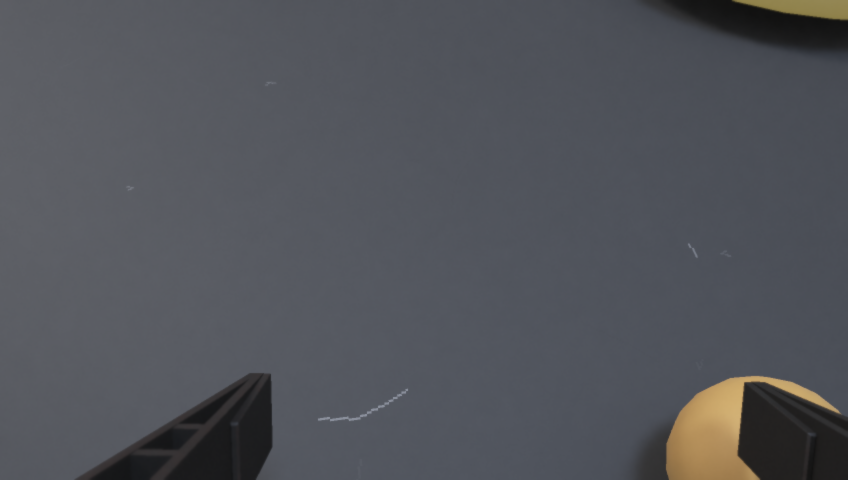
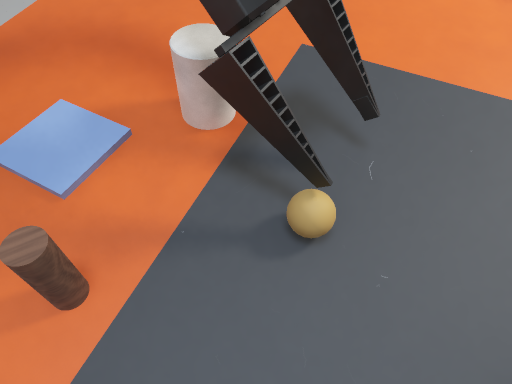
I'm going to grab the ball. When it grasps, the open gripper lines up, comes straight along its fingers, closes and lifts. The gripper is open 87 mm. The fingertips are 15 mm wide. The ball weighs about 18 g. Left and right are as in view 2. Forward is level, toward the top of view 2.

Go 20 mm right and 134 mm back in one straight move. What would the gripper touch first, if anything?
Nothing
